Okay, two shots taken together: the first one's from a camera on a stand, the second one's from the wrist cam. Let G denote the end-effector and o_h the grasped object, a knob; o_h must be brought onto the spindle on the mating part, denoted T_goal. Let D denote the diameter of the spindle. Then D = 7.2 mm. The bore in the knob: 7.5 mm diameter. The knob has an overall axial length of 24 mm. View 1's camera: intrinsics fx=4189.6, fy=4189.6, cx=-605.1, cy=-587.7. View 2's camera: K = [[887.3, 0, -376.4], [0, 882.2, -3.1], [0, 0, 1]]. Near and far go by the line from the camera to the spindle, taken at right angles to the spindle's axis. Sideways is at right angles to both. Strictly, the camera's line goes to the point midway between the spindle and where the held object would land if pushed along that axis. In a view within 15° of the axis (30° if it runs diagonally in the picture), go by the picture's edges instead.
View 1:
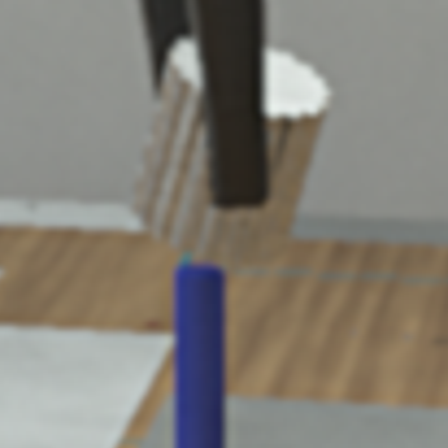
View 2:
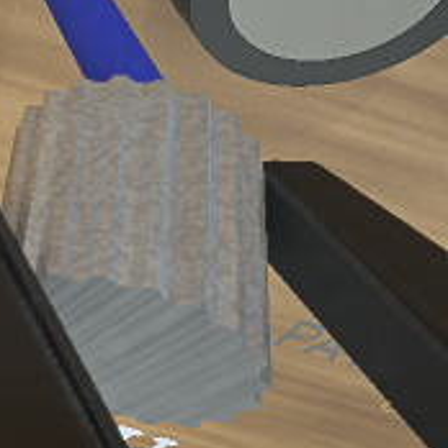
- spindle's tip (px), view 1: (199, 266)
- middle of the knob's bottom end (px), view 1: (208, 224)
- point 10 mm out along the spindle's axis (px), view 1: (199, 194)
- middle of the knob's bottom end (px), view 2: (131, 152)
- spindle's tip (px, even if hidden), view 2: (141, 110)
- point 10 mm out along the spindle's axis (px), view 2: (178, 174)
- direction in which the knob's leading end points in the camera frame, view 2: [0.43, -0.63, 0.64]
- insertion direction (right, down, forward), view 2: [0.12, -0.53, 0.84]
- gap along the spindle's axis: 6.4 mm
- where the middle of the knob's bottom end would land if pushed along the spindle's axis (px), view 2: (110, 113)
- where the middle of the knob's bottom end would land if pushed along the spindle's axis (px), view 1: (208, 270)
